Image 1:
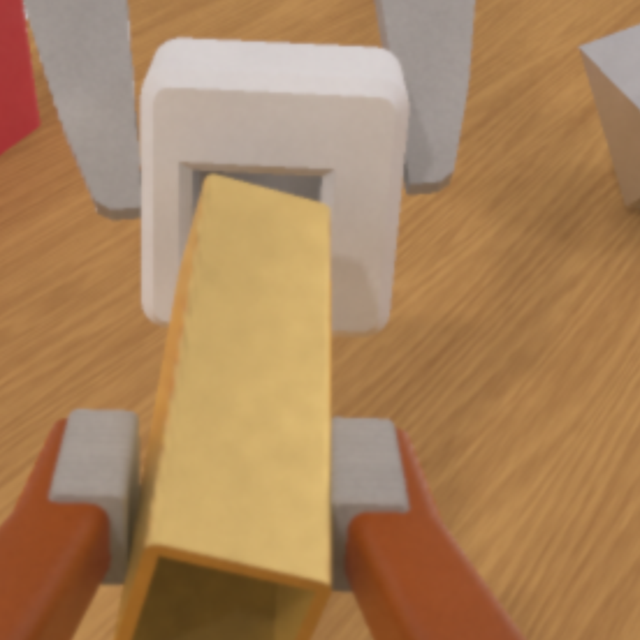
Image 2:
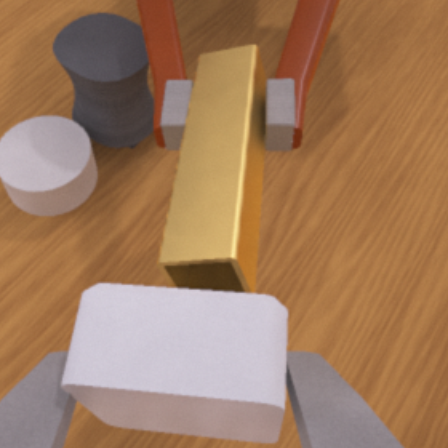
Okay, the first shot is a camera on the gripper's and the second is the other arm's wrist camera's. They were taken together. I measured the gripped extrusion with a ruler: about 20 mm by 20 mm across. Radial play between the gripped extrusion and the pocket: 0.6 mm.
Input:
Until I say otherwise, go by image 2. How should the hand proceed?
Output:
Tilt the gripped extrusion's tail end 7 degrees toward the camera, pivoting on its leading end. Turn it 14 degrees counterclockwise, as seen from its tail end. Move the gripped extrusion 3.5 mm away from the camera. Then slide it straight in.
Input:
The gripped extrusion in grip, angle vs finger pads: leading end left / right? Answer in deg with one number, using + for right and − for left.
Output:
-2
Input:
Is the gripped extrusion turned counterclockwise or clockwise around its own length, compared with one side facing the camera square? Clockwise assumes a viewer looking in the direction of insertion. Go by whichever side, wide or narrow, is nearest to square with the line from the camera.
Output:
Clockwise
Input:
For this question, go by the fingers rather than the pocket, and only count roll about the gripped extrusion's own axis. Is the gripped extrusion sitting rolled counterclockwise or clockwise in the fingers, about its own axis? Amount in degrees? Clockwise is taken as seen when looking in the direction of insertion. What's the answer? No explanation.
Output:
Clockwise, 13 degrees
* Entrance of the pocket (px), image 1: x=254, y=238
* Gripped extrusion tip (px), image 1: x=253, y=243
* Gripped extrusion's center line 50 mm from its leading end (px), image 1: x=234, y=444
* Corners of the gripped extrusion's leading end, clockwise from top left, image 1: x=206, y=172, x=333, y=206, x=296, y=310, x=176, y=279
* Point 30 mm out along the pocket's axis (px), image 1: x=246, y=317
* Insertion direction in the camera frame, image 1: [0.03, -0.48, 0.88]
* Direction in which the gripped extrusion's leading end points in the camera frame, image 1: [0.04, -0.59, 0.81]
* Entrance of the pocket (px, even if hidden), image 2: x=203, y=329
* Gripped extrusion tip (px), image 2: x=206, y=282
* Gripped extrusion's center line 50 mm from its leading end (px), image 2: x=225, y=139
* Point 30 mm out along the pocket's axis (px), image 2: x=215, y=221
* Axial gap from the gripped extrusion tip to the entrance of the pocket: 10.8 mm
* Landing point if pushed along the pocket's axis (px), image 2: x=202, y=324
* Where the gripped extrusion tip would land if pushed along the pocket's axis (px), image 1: x=255, y=218
